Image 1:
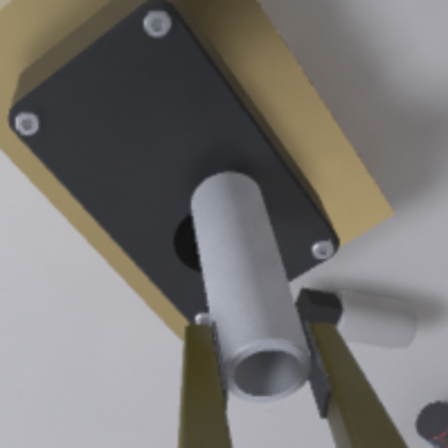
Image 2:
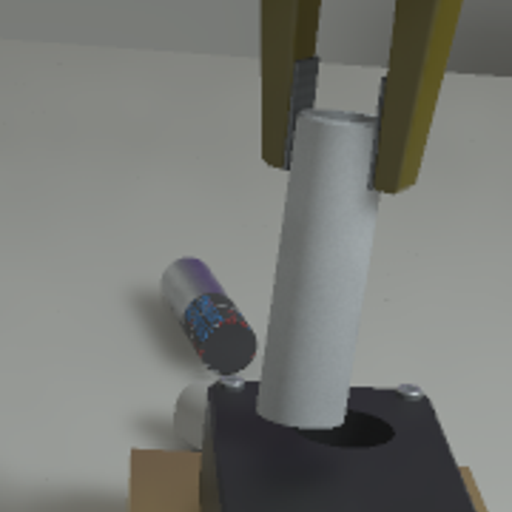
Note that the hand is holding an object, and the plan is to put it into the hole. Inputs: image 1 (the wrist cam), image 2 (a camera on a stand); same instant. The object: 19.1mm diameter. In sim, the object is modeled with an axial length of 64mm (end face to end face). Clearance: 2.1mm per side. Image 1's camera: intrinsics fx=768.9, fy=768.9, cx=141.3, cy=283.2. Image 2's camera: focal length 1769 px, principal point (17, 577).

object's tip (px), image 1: (226, 202)
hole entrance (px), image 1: (213, 240)
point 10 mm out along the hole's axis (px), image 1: (217, 258)
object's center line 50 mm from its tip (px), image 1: (256, 328)
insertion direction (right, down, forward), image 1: [-0.04, -0.57, 0.82]
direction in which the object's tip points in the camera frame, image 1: [-0.05, -0.64, 0.77]
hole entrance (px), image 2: (342, 427)
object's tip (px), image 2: (300, 414)
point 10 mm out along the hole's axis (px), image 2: (347, 386)
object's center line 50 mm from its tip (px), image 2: (334, 184)
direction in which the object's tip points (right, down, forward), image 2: [-0.08, 0.92, 0.39]
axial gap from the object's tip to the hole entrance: 7.4 mm
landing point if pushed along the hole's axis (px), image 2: (296, 445)
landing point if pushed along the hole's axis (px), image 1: (223, 189)
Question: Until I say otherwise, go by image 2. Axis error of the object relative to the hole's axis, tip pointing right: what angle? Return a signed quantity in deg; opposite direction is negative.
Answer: -2
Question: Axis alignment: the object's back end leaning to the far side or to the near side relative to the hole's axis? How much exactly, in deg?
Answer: far side, 5°
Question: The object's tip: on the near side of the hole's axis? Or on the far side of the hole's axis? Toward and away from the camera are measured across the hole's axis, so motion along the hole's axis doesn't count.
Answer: near side
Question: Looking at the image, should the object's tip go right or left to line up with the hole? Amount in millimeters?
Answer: right, 9.6 mm
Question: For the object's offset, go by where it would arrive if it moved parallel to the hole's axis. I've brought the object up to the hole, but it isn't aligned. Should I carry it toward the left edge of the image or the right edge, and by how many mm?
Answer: The right edge, 9.6 mm
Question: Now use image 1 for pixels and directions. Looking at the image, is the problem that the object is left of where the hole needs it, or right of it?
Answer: It's right of it.
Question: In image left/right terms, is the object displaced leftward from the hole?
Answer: No
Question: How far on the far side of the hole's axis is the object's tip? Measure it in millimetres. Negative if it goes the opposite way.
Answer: -15.4
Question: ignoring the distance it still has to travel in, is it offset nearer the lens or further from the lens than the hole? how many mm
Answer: nearer the lens, 15.4 mm
